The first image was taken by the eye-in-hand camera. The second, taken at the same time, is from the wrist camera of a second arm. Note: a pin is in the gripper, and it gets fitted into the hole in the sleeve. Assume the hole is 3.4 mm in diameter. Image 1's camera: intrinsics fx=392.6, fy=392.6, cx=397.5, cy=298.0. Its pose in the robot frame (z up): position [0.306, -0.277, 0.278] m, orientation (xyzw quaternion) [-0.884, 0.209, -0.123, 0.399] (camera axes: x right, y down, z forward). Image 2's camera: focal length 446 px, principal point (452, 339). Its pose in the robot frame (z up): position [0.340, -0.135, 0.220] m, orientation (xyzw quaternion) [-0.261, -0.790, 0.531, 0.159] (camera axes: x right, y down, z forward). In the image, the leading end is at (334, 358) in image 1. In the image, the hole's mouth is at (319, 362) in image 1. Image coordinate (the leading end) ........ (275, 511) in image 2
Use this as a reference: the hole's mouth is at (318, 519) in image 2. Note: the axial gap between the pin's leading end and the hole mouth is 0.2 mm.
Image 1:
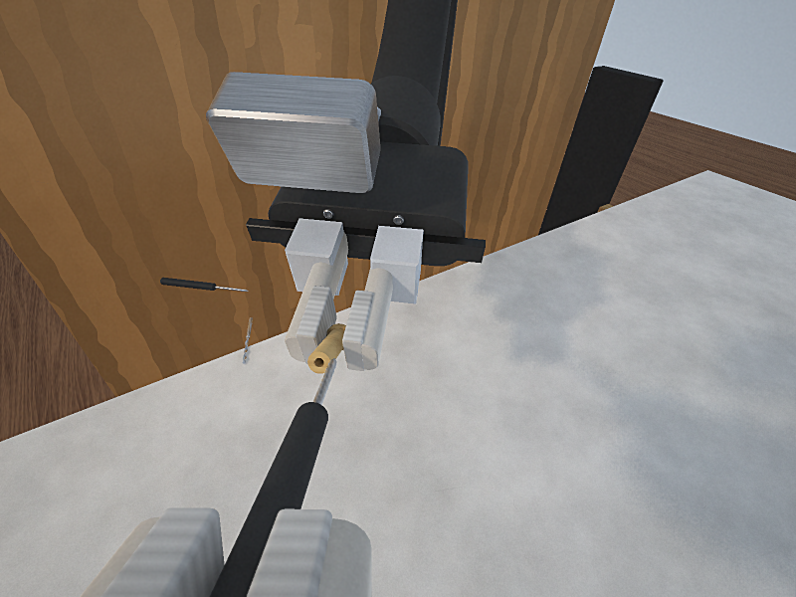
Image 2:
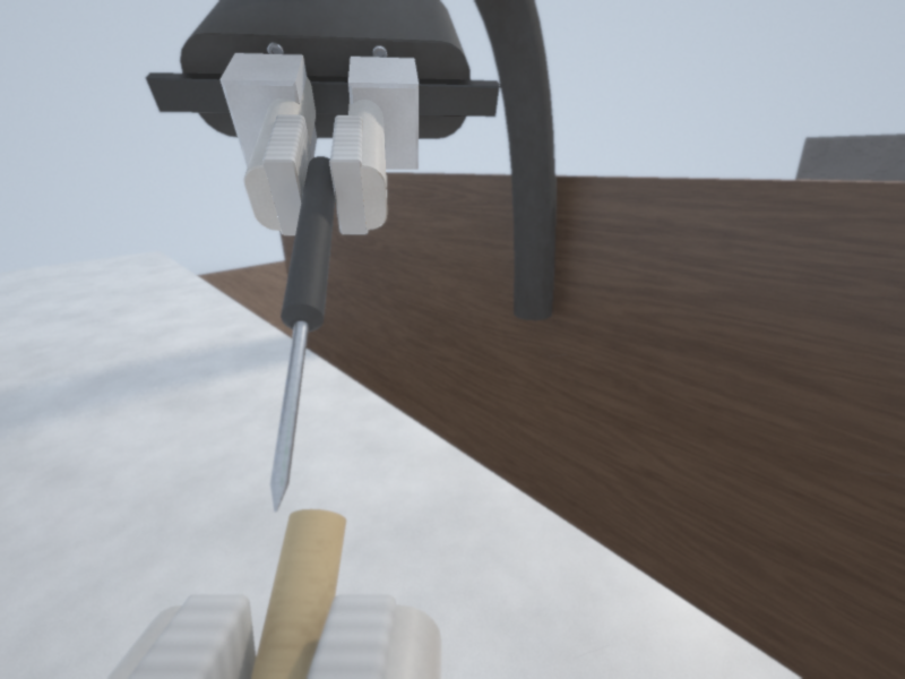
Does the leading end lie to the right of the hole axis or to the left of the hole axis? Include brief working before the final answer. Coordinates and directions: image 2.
Leading end at (275, 511), hole at (318, 519)
Gap along the axis ≈ 0.2 mm
Pushed straight in, it lands at (275, 513)
Its miss has a component of 43.2 px to the left
Scale that way ≈ 7.2 px/mm
Offset = 43.2 / 7.2 = 6.0 mm
Answer: Left
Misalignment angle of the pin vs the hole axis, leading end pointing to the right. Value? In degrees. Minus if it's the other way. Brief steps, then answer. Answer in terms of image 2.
Leading end at (275, 511)
50 mm back along its center line: (308, 277)
If it were straight, that would be at (335, 276)
The difference has a component of 26.7 px to the left
At about 4.88 px/mm, that's 26.7 / 4.88 = 5.5 mm
Its back end leans asin(5.5 / 50) = 6° that way, so its leading end points to the right
Answer: 6
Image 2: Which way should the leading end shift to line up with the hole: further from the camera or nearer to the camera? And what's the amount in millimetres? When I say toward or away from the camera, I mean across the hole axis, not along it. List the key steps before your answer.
Image 2: leading end at (275, 511), hole at (318, 519)
Image 1: leading end at (334, 358), hole at (319, 362)
Let g be the gap along the axis, d the offset away from image 2's camera, and s the offset to the right in image 2
s ≈ -6.0 mm
In image 2 it looks 0.4 mm out along the axis: 0.95 g - 0.3 d - 0.01 s = 0.4
In image 1 it looks 3.3 mm across the axis (right is positive): 0.79 d - 0.62 s = 3.3
Solving: g = 0.2 mm, d = -0.5 mm
Answer: Further, 0.5 mm
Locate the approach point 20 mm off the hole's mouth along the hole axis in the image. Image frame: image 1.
(298, 388)
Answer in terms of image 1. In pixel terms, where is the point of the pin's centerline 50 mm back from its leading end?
(301, 445)
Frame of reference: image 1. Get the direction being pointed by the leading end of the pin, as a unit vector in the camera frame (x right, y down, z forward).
[-0.01, -0.24, 0.97]
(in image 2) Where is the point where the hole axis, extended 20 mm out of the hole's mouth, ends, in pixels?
(340, 402)
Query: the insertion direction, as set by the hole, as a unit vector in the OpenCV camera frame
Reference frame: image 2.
[0.00, 0.76, -0.65]
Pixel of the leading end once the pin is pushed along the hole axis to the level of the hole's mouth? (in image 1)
(334, 358)
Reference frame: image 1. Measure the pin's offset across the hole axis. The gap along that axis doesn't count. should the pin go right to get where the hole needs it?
no
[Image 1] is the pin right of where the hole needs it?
yes
